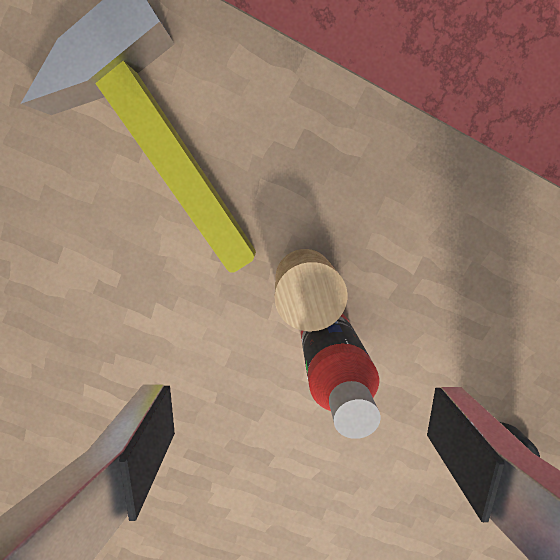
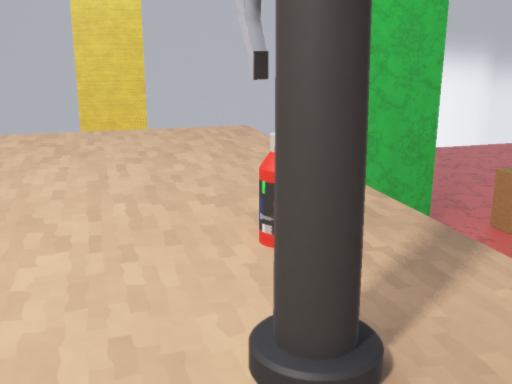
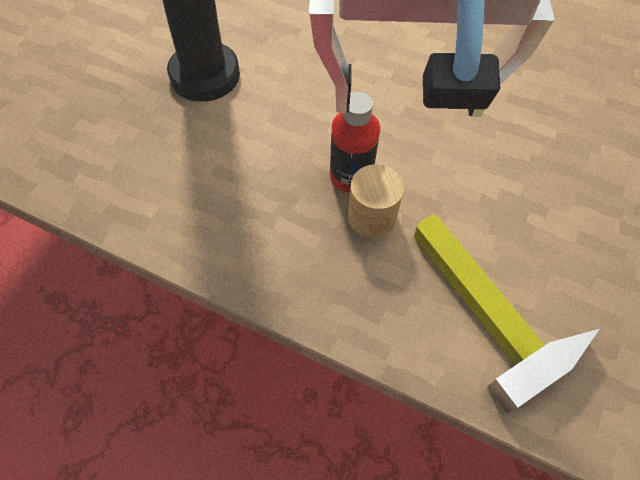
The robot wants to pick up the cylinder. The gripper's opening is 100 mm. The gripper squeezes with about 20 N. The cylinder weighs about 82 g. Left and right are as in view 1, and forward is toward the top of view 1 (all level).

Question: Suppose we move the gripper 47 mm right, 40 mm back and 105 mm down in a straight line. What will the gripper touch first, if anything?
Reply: Nothing
